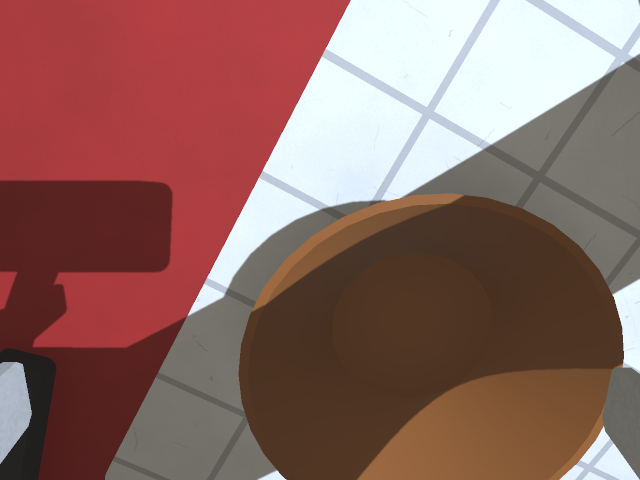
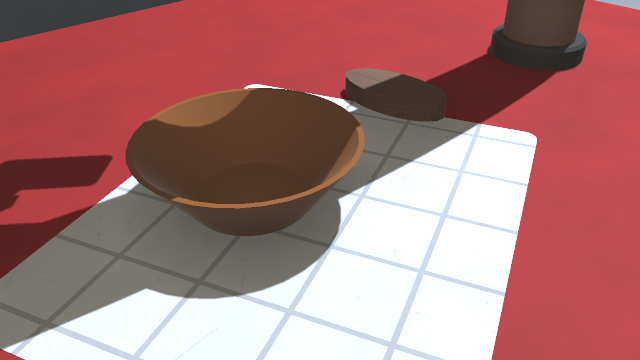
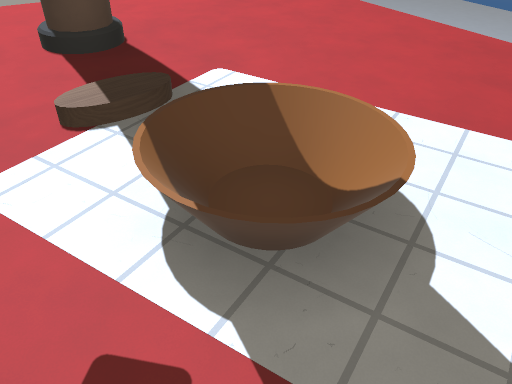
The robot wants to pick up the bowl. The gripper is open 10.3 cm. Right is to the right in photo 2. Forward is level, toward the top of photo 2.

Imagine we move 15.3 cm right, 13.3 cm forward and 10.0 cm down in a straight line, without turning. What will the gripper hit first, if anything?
Nothing
